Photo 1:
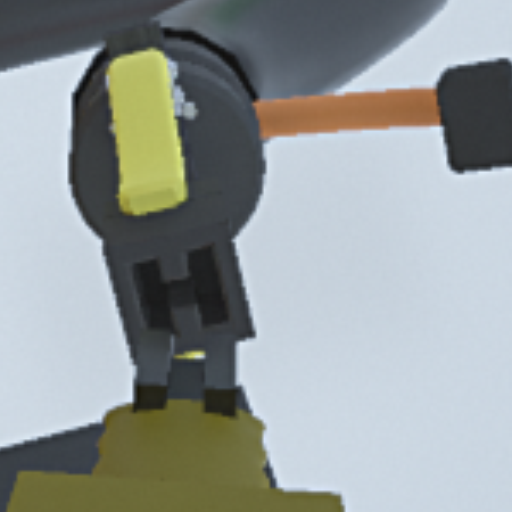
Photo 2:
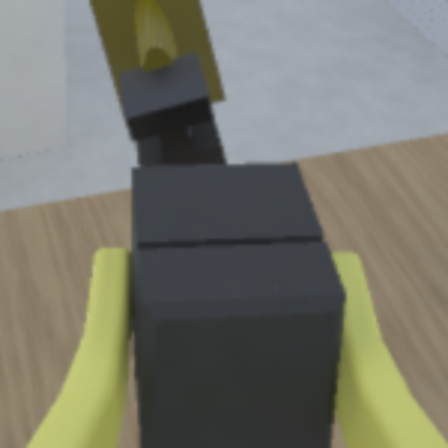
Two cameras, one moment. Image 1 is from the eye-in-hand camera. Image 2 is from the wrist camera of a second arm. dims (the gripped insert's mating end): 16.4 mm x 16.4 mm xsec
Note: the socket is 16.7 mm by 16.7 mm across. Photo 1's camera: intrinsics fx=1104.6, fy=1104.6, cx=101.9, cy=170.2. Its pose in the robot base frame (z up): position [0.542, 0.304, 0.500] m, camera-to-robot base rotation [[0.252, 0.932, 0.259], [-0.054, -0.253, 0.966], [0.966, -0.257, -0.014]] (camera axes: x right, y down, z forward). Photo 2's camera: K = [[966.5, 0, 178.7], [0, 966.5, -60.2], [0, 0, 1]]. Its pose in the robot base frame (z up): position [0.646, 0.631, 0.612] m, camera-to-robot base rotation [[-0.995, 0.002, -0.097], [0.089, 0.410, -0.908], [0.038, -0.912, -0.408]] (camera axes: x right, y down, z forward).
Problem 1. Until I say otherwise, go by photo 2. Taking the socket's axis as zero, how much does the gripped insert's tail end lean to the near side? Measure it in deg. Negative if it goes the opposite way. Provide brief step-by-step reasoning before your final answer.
Tip at (177, 144)
50 mm back along its center line: (157, 46)
If it were straight, that would be at (157, 31)
The difference has a component of 15.0 px to the far side
At about 3.83 px/mm, that's 15.0 / 3.83 = 3.9 mm
Its tail end leans asin(3.9 / 50) = 4° that way, so its tip points to the near side
=> -4
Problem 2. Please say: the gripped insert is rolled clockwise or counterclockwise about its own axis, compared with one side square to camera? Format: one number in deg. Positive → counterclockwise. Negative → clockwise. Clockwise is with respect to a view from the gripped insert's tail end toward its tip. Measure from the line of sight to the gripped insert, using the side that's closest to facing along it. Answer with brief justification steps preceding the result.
Across its tip, its midline runs from (136, 155) to (217, 132)
Square to the camera, that would run from (136, 152) to (217, 135)
So it's rolled about 4° clockwise
=> -4
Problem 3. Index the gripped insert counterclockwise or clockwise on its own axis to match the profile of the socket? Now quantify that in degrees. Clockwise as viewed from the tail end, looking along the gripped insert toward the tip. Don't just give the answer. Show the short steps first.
Across its tip, its midline runs from (136, 155) to (217, 132)
Matched to the socket, that would run from (135, 145) to (218, 142)
So it's rolled about 15° clockwise
=> counterclockwise, 15 degrees
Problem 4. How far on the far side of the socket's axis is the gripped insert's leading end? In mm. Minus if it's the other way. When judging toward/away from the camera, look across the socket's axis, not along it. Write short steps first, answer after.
Photo 2: tip at (177, 144), socket at (211, 233)
Photo 1: tip at (187, 371), socket at (180, 294)
Let g be the gap along the axis, d the offset away from photo 2's camera, and s the offset to the right in photo 2
s ≈ -3.1 mm
In photo 2 it looks 16.9 mm out along the axis: 0.6 g - 0.8 d - 0.01 s = 16.9
In photo 1 it looks -0.3 mm across the axis (right is positive): -1.0 d + 0.06 s = -0.3
Solving: g = 28.3 mm, d = 0.1 mm
=> 0.1
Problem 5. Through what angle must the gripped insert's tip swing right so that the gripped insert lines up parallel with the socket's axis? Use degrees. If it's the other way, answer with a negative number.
-1
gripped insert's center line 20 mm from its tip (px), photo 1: (183, 430)
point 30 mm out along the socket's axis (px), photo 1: (187, 360)
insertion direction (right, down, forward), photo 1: [0.03, -0.27, 0.96]
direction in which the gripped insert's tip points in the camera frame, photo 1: [0.10, -0.29, 0.95]
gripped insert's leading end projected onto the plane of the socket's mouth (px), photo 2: (192, 237)
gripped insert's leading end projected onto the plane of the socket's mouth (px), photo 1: (180, 309)
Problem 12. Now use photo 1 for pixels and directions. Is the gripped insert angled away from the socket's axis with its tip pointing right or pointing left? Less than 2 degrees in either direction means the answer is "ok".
right
